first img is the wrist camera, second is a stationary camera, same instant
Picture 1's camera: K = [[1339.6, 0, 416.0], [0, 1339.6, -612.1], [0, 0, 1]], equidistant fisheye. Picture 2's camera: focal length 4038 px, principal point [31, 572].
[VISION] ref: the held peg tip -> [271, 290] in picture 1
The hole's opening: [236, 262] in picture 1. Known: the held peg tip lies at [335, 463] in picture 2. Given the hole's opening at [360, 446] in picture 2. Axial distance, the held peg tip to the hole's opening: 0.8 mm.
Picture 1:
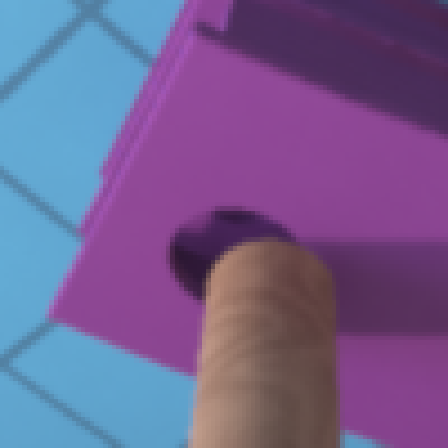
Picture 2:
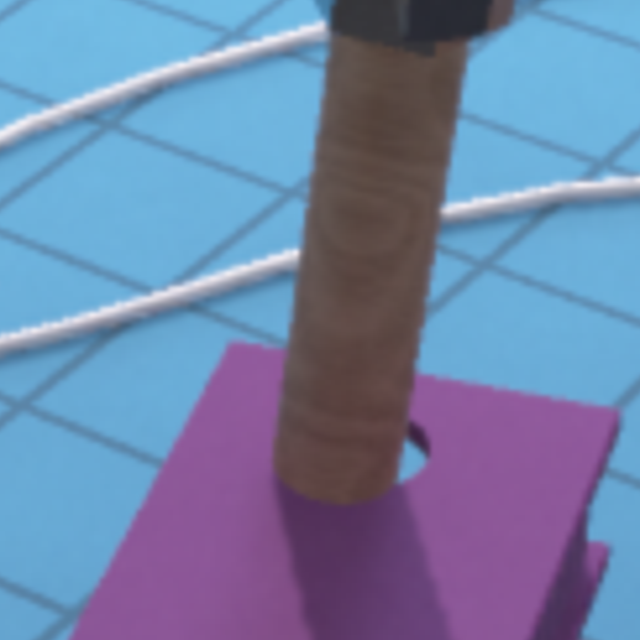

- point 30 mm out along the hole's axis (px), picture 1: [207, 440]
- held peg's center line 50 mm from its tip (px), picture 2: [395, 65]
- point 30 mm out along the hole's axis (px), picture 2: [370, 209]
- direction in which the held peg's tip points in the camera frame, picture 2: [-0.07, 0.76, 0.65]
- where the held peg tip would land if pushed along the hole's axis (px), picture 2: [335, 469]
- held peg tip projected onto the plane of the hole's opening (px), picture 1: [271, 286]

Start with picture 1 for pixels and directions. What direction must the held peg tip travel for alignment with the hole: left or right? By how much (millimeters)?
left, 4 mm

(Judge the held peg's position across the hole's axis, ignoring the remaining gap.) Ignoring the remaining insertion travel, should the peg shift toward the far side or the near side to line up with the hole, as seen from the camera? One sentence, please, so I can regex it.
It should shift toward the near side.

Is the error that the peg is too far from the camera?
Yes

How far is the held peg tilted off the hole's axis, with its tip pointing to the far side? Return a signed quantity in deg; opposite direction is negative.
5

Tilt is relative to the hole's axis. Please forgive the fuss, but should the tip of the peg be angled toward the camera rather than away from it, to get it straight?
Yes

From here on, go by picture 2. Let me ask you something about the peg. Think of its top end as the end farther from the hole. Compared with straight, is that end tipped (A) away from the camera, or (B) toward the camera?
B

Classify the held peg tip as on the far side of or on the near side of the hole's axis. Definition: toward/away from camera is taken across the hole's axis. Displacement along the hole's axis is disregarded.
near side
